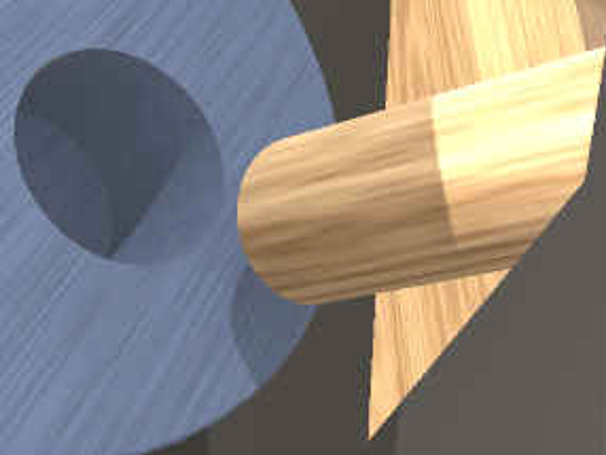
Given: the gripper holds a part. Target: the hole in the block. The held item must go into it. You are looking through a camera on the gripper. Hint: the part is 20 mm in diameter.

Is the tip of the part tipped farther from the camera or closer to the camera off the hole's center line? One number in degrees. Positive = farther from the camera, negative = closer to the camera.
7
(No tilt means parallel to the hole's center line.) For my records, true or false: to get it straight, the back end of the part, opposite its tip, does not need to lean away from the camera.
False
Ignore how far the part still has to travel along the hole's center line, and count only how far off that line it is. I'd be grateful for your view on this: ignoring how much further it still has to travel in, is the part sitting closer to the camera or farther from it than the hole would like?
farther
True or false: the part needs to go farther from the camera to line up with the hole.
False
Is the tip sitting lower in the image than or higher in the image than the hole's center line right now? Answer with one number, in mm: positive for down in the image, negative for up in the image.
14
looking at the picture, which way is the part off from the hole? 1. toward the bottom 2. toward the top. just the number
1
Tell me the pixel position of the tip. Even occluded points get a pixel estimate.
(297, 222)
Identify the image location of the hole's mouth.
(130, 155)
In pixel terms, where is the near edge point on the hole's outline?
(28, 188)
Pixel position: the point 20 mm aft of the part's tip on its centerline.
(428, 191)
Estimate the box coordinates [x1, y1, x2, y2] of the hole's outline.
[14, 48, 224, 265]
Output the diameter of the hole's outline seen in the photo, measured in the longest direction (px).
237
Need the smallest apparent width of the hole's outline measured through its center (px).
187
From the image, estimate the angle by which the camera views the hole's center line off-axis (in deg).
43
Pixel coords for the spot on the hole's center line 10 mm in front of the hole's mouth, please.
(197, 125)
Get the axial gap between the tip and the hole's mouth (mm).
8
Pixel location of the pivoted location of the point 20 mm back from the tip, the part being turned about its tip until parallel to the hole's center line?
(433, 169)
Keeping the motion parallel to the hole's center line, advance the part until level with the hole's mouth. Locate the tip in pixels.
(248, 241)
